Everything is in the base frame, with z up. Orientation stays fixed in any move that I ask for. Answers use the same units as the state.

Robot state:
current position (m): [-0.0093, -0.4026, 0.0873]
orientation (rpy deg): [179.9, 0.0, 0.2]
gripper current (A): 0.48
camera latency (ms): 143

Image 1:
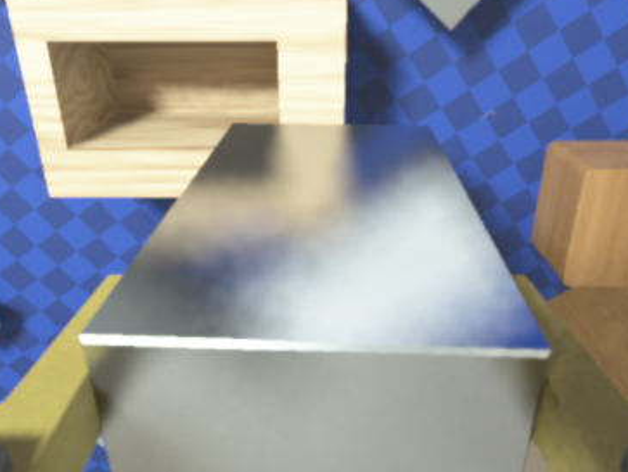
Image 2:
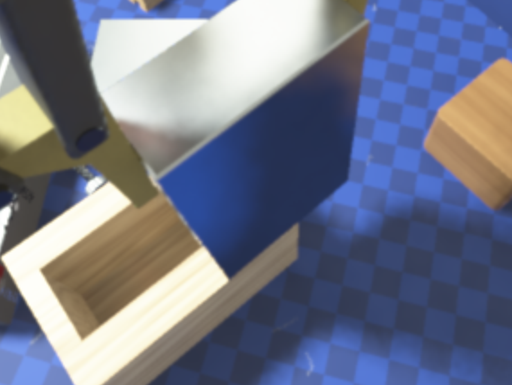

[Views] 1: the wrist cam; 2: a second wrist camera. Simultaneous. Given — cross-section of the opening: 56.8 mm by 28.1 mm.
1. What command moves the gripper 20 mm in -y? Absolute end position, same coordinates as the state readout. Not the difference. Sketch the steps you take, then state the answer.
Now at [-0.0093, -0.4026, 0.0873]
Move by [0.0000, -0.0200, 0.0000]
x: -0.0093 + 0.0000 = -0.0093
y: -0.4026 - 0.0200 = -0.4226
z: 0.0873 + 0.0000 = 0.0873
Final answer: [-0.0093, -0.4226, 0.0873]
